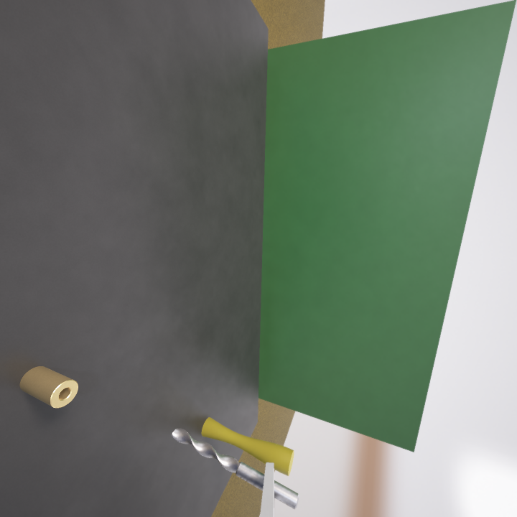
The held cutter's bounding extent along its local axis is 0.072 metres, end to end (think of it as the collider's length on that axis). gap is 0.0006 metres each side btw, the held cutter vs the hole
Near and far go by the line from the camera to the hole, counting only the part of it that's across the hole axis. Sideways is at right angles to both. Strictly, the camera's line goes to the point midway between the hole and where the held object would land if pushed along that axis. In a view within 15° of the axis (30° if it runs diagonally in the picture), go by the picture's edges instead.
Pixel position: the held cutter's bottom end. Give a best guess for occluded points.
(174, 431)
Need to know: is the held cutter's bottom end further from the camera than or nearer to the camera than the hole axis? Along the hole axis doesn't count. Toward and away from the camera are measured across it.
further
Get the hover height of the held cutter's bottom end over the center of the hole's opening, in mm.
82.3 mm
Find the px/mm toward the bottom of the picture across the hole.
2.0
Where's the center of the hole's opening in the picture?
(65, 393)
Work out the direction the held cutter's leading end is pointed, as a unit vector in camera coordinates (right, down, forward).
[-0.92, -0.29, 0.27]
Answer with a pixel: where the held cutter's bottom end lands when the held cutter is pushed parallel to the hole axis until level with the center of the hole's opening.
(78, 386)
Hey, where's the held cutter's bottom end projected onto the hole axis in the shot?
(164, 442)
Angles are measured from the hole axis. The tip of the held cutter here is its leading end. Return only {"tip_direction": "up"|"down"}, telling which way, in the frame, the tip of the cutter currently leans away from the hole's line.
{"tip_direction": "up"}
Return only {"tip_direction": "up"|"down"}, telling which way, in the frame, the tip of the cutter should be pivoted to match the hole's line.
{"tip_direction": "down"}
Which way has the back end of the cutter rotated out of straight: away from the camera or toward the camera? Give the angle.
Away from the camera, 11.1°
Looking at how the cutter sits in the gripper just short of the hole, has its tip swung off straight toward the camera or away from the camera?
Its tip has swung 11.1° toward the camera.
